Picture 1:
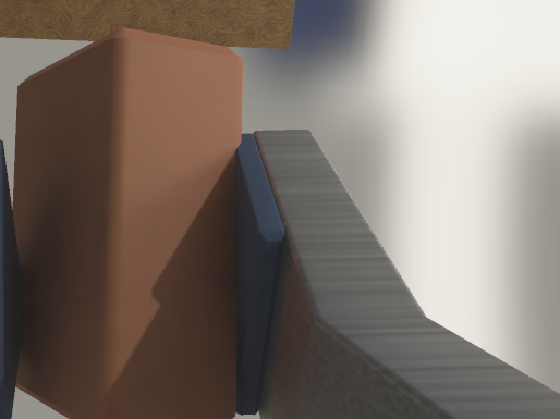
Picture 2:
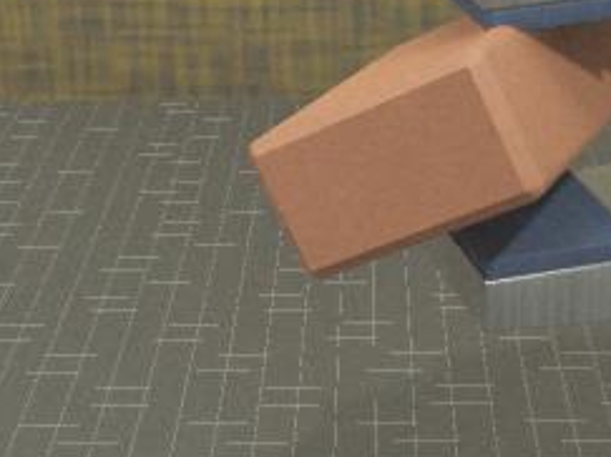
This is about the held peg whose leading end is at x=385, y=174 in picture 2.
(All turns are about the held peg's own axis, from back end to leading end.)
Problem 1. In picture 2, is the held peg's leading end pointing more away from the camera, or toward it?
toward

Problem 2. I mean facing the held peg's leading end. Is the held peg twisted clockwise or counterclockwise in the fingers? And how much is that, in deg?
counterclockwise, 28 deg

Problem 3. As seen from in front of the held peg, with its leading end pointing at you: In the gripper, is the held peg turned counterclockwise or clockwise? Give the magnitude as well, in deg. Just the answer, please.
counterclockwise, 28 deg
